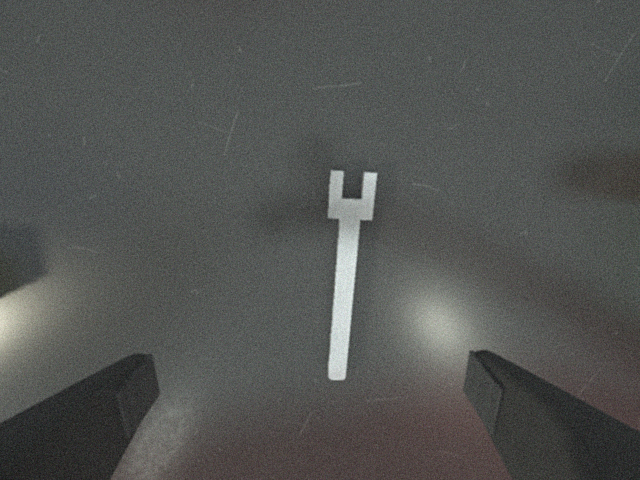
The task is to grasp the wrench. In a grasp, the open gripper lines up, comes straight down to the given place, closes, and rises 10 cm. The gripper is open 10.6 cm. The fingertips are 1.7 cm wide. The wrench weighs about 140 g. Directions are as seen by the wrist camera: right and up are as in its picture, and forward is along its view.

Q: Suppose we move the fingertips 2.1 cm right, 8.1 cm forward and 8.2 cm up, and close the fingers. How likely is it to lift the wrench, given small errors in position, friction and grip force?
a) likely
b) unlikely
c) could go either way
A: c

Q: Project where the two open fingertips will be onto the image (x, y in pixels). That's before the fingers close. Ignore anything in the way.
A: (264, 181) and (431, 180)

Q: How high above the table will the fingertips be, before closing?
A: 0.6 cm
